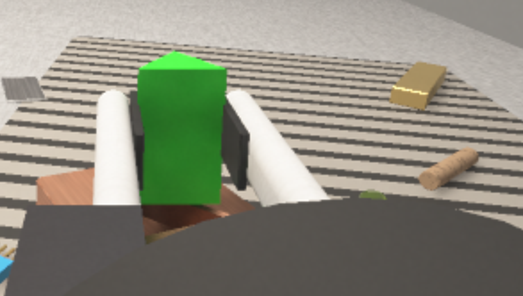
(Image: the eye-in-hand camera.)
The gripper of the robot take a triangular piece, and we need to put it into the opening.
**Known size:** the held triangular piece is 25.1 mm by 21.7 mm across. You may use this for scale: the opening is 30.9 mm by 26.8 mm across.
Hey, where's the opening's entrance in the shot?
(167, 210)
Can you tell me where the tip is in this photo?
(175, 192)
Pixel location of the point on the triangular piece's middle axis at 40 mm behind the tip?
(179, 68)
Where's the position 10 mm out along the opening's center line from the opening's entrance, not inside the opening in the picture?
(169, 179)
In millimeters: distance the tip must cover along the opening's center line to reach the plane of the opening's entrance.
1.9 mm
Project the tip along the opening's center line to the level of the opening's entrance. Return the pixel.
(174, 198)
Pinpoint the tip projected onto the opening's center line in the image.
(167, 204)
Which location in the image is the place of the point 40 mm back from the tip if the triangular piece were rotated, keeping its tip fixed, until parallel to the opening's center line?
(187, 69)
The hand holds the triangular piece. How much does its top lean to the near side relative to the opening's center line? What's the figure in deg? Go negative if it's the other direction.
-1
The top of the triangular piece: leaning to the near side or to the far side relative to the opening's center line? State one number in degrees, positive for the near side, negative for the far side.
-1
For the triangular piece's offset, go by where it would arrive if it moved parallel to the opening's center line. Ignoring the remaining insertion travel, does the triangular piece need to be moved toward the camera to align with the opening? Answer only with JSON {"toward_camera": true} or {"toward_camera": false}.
{"toward_camera": true}
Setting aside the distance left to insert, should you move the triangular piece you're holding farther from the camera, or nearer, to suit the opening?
Nearer
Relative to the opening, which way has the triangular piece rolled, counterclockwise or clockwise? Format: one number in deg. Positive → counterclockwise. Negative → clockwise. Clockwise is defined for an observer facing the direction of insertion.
-26
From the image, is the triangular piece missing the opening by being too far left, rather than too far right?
No
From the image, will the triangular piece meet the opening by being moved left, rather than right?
Yes
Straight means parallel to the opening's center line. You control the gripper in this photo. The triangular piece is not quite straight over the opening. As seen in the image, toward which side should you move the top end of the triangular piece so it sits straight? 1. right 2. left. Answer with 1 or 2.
1
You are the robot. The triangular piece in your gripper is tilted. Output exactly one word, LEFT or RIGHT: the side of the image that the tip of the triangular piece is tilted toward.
RIGHT
